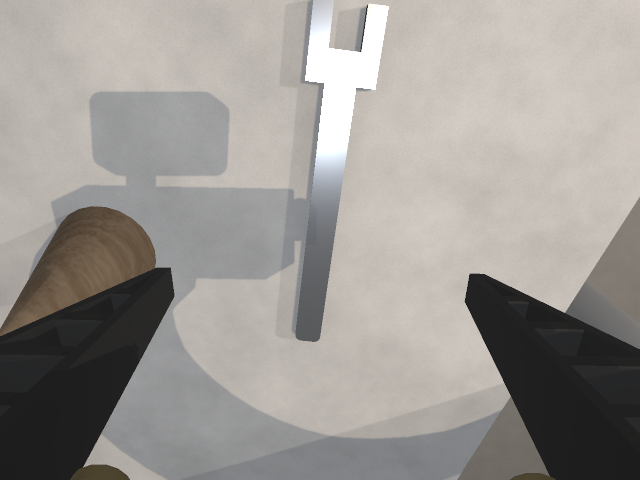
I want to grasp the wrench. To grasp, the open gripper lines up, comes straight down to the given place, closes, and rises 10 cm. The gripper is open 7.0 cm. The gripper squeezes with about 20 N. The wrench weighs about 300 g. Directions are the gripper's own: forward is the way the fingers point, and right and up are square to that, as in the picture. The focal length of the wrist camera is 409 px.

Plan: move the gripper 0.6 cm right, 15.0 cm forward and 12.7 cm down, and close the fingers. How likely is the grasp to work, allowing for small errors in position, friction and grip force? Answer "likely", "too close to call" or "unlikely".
unlikely
